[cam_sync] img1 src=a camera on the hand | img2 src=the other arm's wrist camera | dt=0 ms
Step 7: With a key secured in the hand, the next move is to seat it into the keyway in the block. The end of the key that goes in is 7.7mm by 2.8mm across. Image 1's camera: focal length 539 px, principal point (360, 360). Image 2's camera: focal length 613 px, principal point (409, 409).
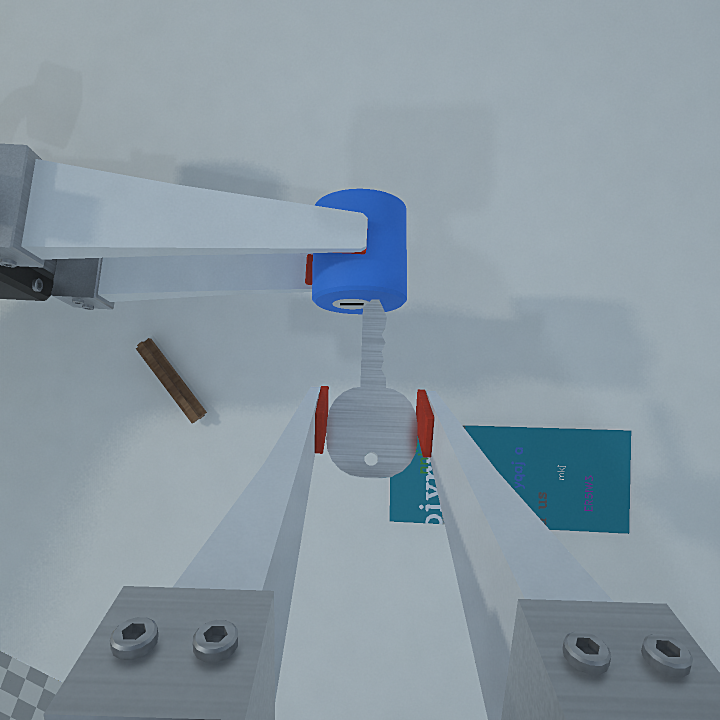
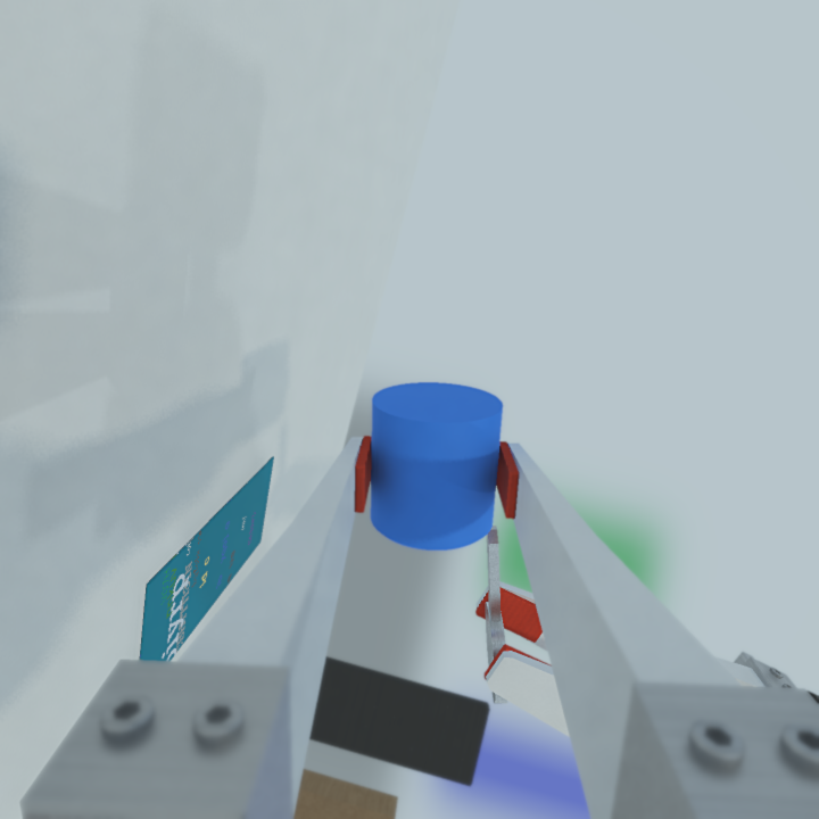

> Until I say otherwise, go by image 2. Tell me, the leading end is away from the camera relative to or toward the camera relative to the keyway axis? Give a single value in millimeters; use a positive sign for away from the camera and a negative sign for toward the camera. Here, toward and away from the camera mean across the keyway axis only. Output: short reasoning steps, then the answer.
Image 2: leading end at (491, 527), keyway at (426, 524)
Image 1: leading end at (375, 301), keyway at (351, 304)
Let g be the gap along the axis, d the offset away from image 2's camera, and s the offset to the right in image 2
s ≈ 18.1 mm
In image 2 it looks -0.3 mm out along the axis: 0.87 g - 0.49 d + 0.03 s = -0.3
In image 1 it looks 7.5 mm across the axis (right is positive): 1.0 d - 0.09 s = 7.5
Solving: g = 4.2 mm, d = 9.1 mm
So: 9.1
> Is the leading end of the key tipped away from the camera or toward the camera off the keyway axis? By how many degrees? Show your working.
Leading end at (491, 527)
30 mm back along its center line: (494, 617)
If it were straight, that would be at (484, 616)
The difference has a component of 1.2 px toward the camera
At about 2.13 px/mm, that's 1.2 / 2.13 = 0.6 mm
Its tail end leans asin(0.6 / 30) = 1° that way, so its leading end points away from the camera
So: 1° away
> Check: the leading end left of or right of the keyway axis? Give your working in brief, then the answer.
Leading end at (491, 527), keyway at (426, 524)
Gap along the axis ≈ 4.2 mm
Pushed straight in, it lands at (493, 514)
Its miss has a component of 66.0 px right
Scale that way ≈ 3.64 px/mm
Offset = 66.0 / 3.64 = 18.1 mm
So: Right
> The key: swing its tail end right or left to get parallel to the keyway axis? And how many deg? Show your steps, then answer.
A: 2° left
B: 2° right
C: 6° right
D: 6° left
Leading end at (491, 527)
30 mm back along its center line: (494, 617)
If it were straight, that would be at (484, 616)
The difference has a component of 10.7 px right
At about 3.38 px/mm, that's 10.7 / 3.38 = 3.2 mm
Its tail end leans asin(3.2 / 30) = 6° that way, so its leading end points left
So: D
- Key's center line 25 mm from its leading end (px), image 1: (373, 377)
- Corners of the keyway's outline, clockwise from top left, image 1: (339, 302), (363, 302), (363, 305), (339, 305)
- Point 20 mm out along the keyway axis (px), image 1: (351, 359)
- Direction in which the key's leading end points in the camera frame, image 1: [0.03, -0.96, 0.27]
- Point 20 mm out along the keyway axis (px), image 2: (423, 588)
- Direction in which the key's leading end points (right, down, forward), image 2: [-0.07, -0.95, -0.29]
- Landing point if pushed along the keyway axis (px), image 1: (375, 288)
